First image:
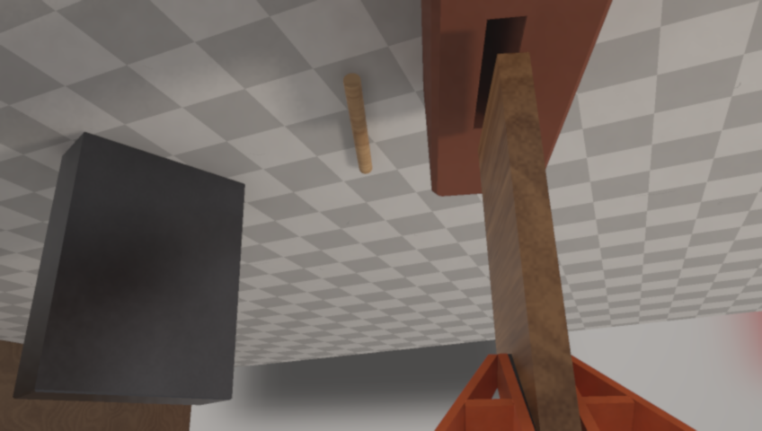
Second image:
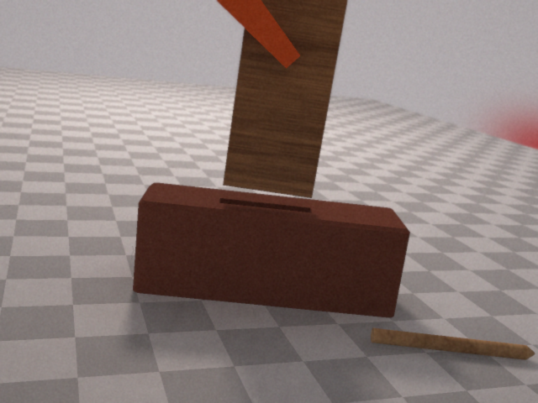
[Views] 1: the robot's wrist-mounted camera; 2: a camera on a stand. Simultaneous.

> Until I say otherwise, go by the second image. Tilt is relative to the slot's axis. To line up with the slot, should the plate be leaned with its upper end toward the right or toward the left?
Its upper end should be leaned toward the left.
